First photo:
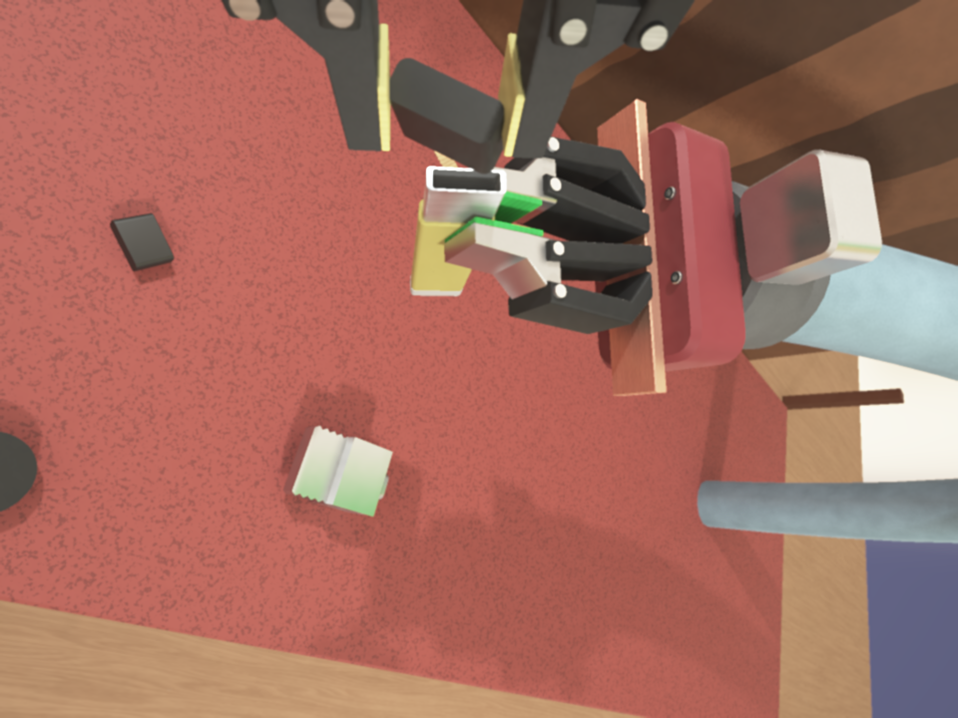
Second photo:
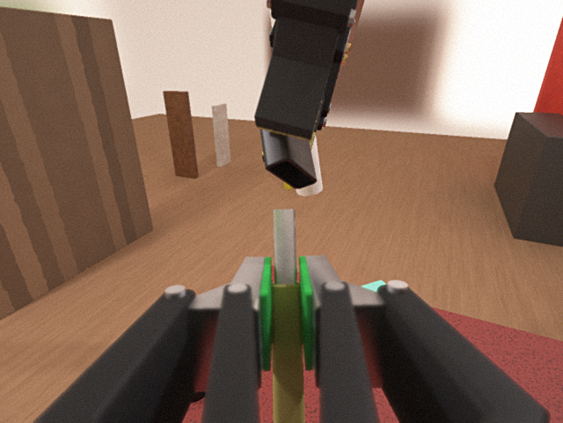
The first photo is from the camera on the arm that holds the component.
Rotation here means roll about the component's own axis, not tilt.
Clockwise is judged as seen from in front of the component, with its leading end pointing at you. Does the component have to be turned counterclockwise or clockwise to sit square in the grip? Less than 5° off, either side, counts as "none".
clockwise

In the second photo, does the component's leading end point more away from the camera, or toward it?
toward

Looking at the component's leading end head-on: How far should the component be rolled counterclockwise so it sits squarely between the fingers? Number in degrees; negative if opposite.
-27.2

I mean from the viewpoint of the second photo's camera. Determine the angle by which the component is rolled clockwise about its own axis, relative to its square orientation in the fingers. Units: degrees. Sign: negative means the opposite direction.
-27.2

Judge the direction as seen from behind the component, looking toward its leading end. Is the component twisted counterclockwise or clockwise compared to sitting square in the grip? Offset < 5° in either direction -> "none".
clockwise
